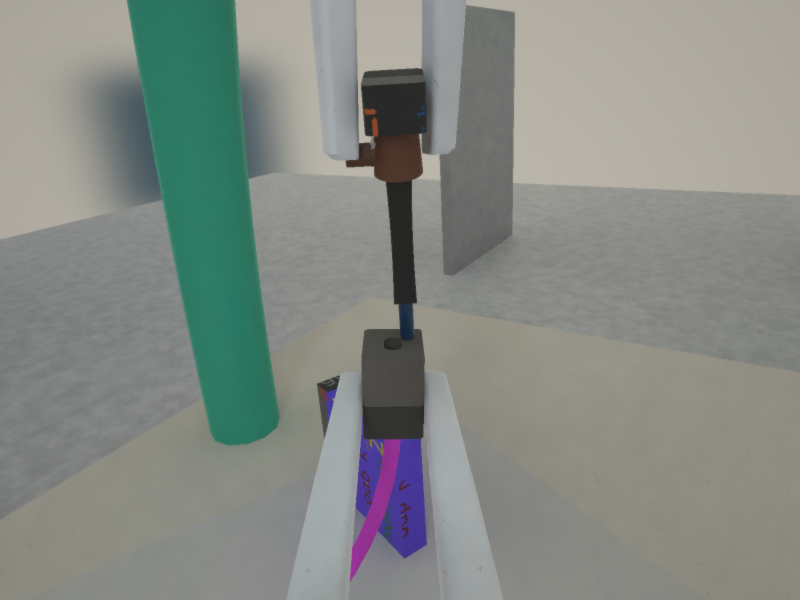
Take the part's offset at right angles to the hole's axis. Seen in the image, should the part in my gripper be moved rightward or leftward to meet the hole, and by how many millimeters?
Leftward, 4.0 mm
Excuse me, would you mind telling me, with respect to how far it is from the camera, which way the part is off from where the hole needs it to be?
Too far from the camera
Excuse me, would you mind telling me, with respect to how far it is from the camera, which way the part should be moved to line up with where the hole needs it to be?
Nearer the camera
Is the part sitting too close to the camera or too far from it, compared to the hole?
Too far
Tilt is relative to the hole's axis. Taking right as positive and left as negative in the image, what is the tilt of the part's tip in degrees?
3°
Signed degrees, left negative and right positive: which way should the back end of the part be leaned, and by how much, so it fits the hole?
+3°
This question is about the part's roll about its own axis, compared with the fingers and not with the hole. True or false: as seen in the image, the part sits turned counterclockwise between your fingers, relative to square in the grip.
False
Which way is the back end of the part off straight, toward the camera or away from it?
Toward the camera, by 9°.
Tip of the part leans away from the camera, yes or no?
Yes
